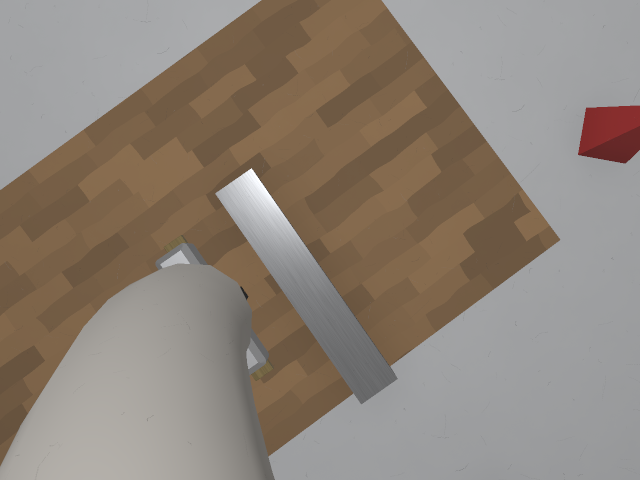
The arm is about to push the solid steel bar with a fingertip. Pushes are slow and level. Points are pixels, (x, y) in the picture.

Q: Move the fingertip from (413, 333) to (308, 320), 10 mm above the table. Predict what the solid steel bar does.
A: It slides, and turns clockwise by about 20° (seen from above).
